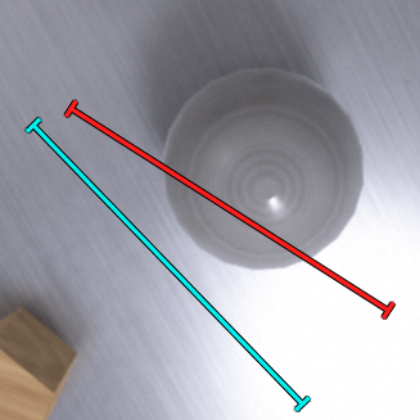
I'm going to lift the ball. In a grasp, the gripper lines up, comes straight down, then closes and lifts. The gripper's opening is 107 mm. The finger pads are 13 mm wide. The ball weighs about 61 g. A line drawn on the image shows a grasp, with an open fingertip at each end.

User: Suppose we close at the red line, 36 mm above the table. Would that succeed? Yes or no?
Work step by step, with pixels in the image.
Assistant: Open fingertips: (71, 108) and (388, 310)
Way in: clear.
The fingers overlap it by 21 mm from their tips.
Width at the pads: 52 mm
Once gripped, the pads press on it about 20° from head-on.
Weight: about 61 g
Center of mass: (262, 168), 14 mm horizontally from the middle of where it's gripped
The pads can hold that.
Answer: Yes
